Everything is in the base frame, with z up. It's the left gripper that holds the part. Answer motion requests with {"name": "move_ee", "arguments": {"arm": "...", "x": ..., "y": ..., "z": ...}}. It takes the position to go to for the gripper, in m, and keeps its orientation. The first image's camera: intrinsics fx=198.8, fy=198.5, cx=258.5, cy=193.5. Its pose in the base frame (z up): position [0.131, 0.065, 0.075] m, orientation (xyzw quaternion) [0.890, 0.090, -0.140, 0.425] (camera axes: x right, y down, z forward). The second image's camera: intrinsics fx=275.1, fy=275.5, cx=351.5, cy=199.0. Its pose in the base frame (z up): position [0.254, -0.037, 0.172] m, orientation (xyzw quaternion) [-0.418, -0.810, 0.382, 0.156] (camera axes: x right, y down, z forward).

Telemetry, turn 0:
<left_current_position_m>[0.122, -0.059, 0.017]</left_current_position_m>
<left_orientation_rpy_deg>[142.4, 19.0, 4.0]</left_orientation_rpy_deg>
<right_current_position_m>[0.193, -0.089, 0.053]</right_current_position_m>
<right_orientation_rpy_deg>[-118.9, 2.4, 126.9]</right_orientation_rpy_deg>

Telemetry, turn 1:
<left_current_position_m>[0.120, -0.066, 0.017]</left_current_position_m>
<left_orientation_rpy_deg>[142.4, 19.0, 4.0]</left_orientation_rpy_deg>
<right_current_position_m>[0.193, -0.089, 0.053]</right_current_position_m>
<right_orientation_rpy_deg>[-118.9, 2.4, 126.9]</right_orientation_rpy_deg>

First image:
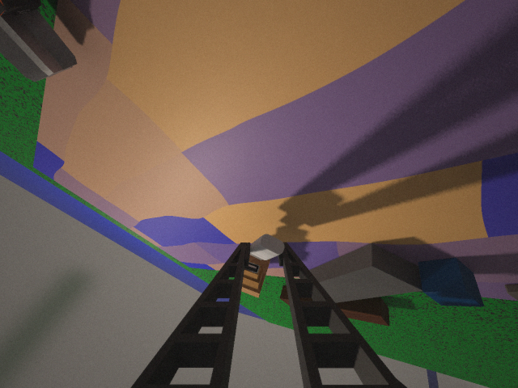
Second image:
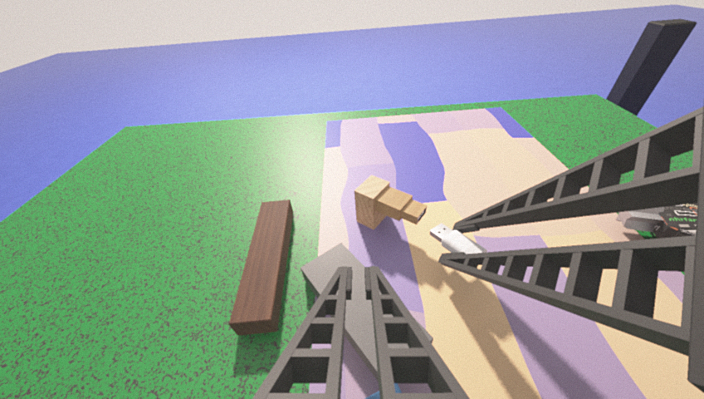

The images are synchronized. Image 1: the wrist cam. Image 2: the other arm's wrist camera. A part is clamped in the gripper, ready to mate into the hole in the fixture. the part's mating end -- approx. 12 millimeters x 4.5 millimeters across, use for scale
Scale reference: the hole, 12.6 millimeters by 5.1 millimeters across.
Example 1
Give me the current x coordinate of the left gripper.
0.120
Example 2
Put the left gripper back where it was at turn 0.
{"name": "move_ee", "arguments": {"arm": "left", "x": 0.122, "y": -0.059, "z": 0.017}}
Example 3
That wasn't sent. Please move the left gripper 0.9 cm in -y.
{"name": "move_ee", "arguments": {"arm": "left", "x": 0.120, "y": -0.075, "z": 0.017}}
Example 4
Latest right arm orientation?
[-118.9, 2.4, 126.9]
